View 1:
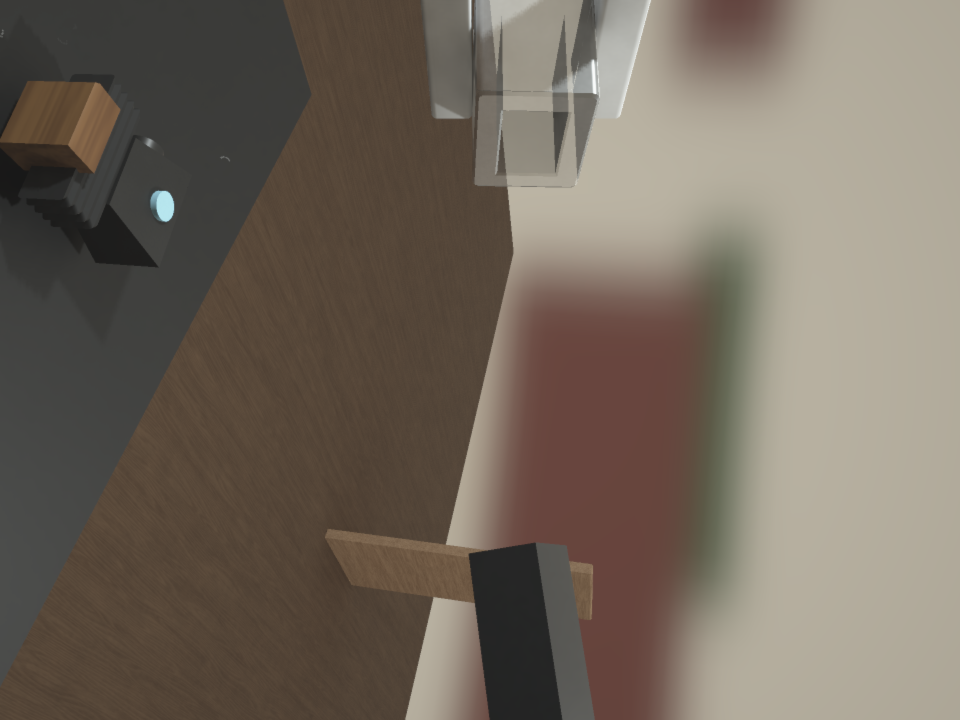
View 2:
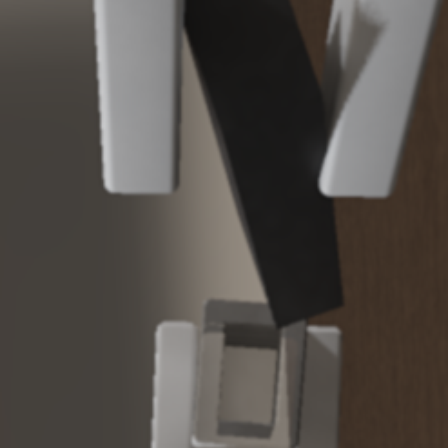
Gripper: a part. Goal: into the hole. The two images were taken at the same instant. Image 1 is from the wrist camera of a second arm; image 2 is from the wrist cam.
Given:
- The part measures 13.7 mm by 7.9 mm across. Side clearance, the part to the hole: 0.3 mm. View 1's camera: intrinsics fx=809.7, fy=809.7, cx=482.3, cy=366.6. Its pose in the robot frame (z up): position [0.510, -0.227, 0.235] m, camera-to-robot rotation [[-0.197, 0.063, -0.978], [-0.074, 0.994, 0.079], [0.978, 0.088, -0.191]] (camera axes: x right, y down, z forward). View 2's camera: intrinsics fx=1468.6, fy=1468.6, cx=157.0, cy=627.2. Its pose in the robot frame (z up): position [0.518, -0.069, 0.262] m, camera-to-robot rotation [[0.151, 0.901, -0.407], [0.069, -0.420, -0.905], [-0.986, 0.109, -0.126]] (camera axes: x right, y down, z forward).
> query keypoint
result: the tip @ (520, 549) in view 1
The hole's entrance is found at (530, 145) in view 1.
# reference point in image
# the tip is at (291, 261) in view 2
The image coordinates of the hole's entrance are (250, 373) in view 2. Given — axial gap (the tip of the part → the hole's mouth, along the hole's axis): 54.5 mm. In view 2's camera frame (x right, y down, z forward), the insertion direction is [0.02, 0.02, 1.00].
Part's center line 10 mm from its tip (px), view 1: (533, 637)
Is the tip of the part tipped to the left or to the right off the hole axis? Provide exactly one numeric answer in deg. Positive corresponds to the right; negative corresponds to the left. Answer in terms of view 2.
8
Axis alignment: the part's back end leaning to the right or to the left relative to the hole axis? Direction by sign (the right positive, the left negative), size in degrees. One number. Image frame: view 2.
-8
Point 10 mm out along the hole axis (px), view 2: (253, 360)
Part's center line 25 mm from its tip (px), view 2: (273, 177)
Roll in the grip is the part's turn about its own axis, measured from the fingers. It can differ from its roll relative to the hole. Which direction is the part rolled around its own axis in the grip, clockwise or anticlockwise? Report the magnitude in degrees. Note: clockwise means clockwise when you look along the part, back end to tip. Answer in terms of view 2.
19 degrees anticlockwise
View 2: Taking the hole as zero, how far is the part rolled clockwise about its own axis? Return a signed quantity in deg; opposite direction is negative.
-23
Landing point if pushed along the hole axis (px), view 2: (266, 358)
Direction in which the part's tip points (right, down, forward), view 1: [-0.13, -0.95, 0.28]
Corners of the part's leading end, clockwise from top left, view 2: (238, 217), (305, 192), (344, 305), (276, 330)
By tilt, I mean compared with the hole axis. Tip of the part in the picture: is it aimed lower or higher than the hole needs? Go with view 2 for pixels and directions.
lower
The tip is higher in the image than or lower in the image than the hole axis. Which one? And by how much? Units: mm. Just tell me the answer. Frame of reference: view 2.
2.2 mm higher
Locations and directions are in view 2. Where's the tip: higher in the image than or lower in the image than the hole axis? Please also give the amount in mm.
2.2 mm higher
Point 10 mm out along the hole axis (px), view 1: (532, 209)
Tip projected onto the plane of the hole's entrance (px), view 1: (513, 155)
